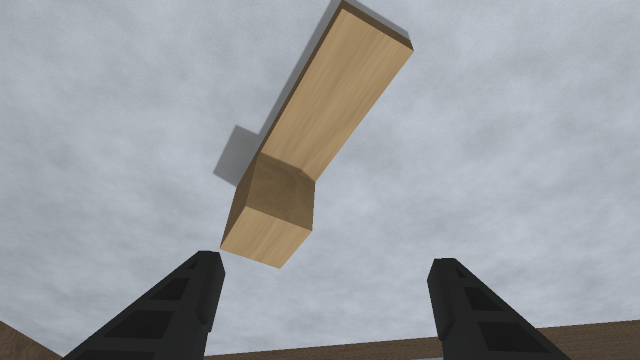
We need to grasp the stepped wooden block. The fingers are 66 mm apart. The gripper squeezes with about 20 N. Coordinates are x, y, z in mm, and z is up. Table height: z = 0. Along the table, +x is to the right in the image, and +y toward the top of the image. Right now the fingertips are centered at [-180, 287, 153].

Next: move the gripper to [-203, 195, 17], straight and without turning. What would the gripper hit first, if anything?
The stepped wooden block

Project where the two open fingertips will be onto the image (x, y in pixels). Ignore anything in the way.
[253, 181] and [341, 183]

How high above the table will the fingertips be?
17 mm

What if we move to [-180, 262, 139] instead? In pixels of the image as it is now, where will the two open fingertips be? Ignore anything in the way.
[241, 271] and [411, 276]

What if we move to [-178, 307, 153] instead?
[217, 221] and [450, 228]

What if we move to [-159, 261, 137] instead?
[294, 269] and [463, 274]

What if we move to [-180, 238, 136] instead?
[250, 297] and [400, 302]
